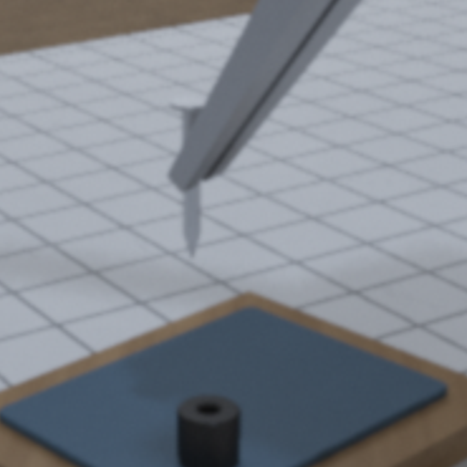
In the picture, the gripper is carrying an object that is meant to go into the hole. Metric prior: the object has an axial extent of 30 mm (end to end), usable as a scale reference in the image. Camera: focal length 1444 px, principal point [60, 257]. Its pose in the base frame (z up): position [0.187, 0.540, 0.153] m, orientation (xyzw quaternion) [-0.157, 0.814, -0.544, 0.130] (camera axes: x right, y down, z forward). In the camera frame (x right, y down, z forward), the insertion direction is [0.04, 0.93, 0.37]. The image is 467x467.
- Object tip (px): [191, 257]
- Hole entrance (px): [208, 408]
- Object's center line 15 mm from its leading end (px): [191, 180]
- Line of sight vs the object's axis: 67.9°
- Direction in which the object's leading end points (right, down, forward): [0.04, 0.93, 0.37]
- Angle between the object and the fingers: 34.5°
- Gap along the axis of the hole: 31.7 mm
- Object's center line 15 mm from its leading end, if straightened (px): [191, 180]
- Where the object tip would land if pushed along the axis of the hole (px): [192, 411]
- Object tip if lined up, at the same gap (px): [208, 255]

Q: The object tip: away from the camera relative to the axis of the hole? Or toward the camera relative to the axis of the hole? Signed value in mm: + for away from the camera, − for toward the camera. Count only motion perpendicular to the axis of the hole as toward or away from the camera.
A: -1.3

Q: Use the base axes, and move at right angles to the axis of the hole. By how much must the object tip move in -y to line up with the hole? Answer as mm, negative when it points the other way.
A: 2.2

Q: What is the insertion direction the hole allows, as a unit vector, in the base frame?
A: [0.00, 0.00, -1.00]

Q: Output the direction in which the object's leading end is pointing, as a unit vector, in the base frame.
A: [0.00, 0.00, -1.00]

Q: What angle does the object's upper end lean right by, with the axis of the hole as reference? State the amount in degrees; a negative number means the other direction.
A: 0.0
